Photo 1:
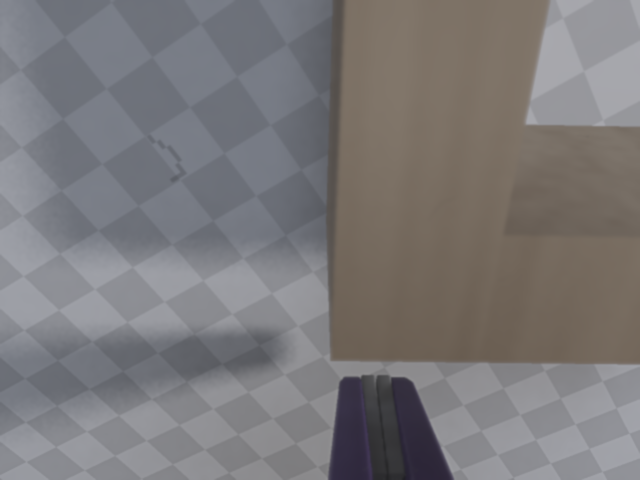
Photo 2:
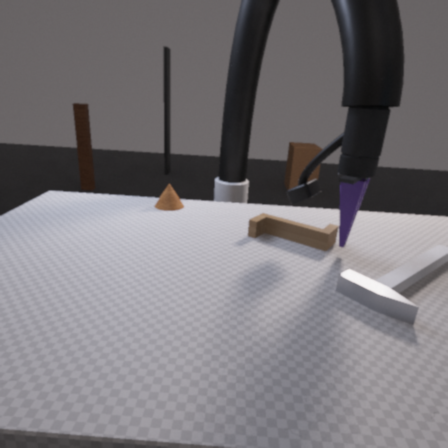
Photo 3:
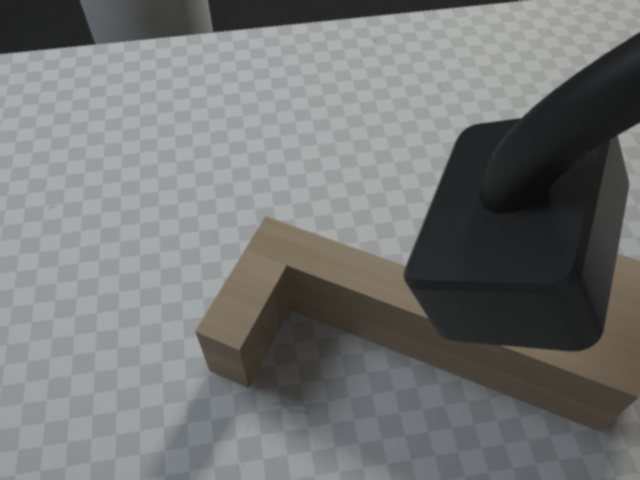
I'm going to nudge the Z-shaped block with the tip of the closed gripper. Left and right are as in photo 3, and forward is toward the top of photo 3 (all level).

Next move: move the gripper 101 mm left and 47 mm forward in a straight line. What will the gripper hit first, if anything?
The Z-shaped block
